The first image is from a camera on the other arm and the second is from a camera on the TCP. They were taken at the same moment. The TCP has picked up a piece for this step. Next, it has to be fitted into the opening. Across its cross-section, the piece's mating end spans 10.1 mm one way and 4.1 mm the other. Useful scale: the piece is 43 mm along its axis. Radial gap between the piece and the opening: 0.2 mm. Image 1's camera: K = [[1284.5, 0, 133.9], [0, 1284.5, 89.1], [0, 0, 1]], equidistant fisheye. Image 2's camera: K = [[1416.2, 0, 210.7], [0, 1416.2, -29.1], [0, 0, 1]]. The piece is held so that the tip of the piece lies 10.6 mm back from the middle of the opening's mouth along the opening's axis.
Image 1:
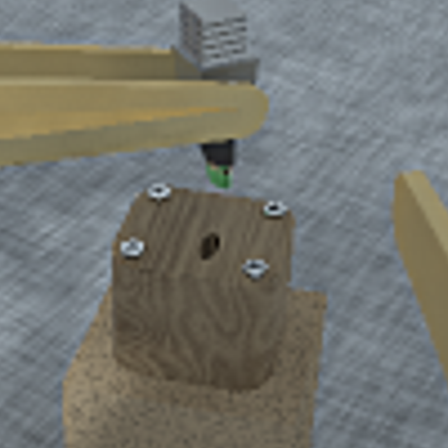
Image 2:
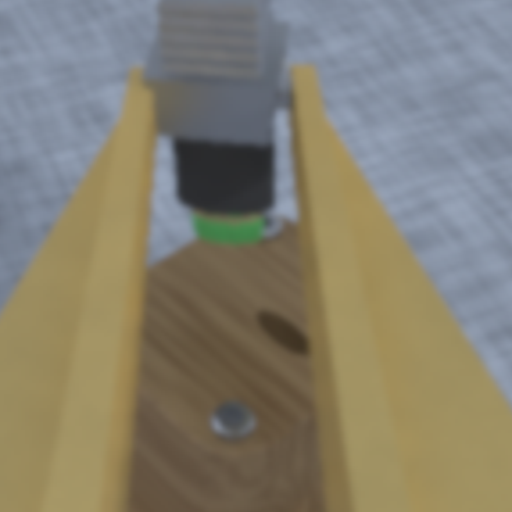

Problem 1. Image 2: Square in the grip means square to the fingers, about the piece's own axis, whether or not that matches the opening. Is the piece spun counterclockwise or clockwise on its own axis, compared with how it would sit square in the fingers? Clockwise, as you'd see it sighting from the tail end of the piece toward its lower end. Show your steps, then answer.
Across its lower end, its midline runs from (195, 231) to (260, 236)
Square in the fingers, that would run from (195, 235) to (261, 232)
So it's rolled about 10° clockwise
=> clockwise

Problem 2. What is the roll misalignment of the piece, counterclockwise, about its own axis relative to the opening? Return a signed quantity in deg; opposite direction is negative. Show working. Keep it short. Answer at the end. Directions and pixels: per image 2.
Across its lower end, its midline runs from (195, 231) to (260, 236)
Matched to the opening, that would run from (205, 217) to (250, 250)
So it's rolled about 38° counterclockwise
=> 38

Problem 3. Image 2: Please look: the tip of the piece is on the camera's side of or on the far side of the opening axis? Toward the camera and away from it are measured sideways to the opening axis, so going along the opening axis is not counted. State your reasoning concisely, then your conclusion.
Image 2: lower end at (228, 234), opening at (284, 332)
Image 1: lower end at (218, 180), opening at (209, 246)
Let g be the gap along the axis, d the offset away from image 2's camera, and s the offset to the right in image 2
s ≈ -9.1 mm
In image 2 it looks 12.4 mm out along the axis: 0.68 g + 0.73 d + 0.02 s = 12.4
In image 1 it looks 1.6 mm across the axis (right is positive): 0.86 d + 0.52 s = 1.6
Solving: g = 10.6 mm, d = 7.4 mm
=> far side
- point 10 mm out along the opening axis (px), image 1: (210, 210)
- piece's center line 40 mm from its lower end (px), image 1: (212, 20)
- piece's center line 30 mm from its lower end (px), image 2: (218, 65)
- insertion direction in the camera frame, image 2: [-0.04, 0.84, 0.55]
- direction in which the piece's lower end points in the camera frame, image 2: [0.05, 0.83, 0.56]
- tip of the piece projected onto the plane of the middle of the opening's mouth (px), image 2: (224, 288)
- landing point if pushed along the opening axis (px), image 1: (217, 217)

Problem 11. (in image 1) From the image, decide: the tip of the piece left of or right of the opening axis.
right

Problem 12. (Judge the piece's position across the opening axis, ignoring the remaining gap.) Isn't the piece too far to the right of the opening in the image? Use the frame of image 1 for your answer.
Yes
